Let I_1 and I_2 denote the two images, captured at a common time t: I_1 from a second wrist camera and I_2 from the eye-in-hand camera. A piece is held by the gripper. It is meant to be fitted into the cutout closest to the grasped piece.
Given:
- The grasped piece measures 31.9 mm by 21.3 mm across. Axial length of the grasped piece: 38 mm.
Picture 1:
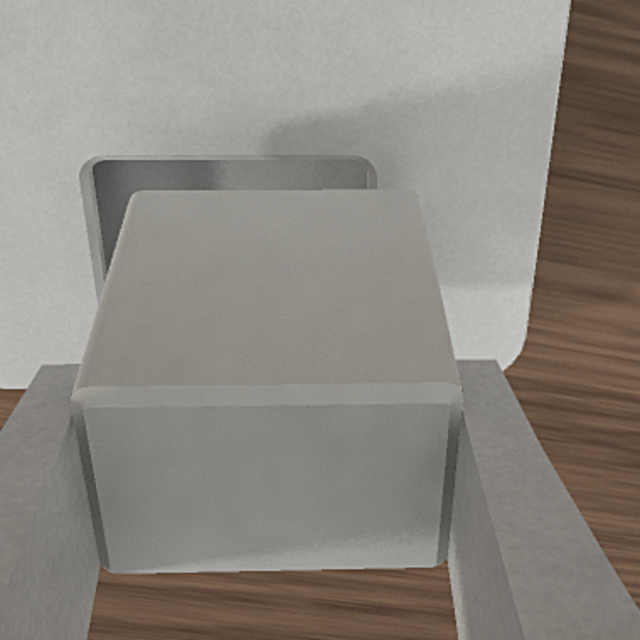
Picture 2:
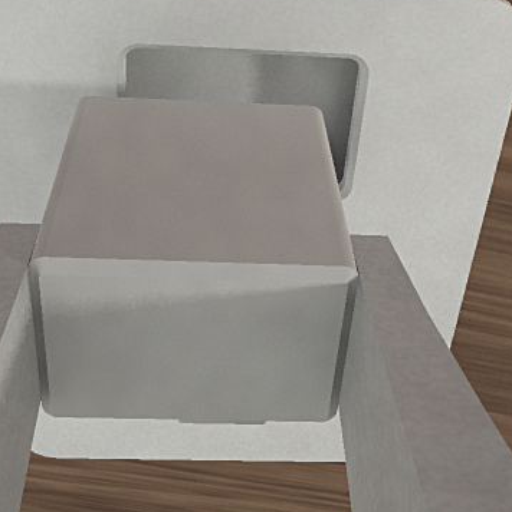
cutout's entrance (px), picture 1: (233, 248)
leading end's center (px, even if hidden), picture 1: (278, 270)
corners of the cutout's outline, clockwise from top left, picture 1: (85, 163), (369, 162), (365, 324), (109, 327)
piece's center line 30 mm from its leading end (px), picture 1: (273, 432)
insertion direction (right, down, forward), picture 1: [-0.04, -0.58, 0.81]
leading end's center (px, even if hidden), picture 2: (199, 168)
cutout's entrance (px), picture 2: (240, 128)
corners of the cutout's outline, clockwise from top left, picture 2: (123, 49), (364, 61), (344, 198), (126, 190)
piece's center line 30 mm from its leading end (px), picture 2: (194, 302)
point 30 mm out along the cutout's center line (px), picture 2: (246, 248)
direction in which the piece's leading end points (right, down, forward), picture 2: [-0.04, -0.57, 0.82]
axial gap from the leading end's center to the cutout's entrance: 8.7 mm
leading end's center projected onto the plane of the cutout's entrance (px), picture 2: (200, 138)
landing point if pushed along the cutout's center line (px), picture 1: (279, 235)

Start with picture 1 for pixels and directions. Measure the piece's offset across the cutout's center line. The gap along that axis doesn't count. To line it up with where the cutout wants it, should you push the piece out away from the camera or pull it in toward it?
Push out

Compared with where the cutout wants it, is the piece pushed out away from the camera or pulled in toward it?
Pulled in

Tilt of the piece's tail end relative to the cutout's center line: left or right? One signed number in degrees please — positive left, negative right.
-0.1

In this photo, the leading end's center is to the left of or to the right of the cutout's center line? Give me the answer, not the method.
right

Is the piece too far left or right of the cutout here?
right

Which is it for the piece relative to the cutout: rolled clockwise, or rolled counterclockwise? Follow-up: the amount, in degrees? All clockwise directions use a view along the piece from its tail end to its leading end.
0.0°

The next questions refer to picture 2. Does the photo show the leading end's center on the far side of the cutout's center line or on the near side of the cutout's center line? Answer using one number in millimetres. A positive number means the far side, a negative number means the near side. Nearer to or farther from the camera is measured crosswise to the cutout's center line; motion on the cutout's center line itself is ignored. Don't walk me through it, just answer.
1.5

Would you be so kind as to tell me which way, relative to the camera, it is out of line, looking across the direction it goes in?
Away from the camera
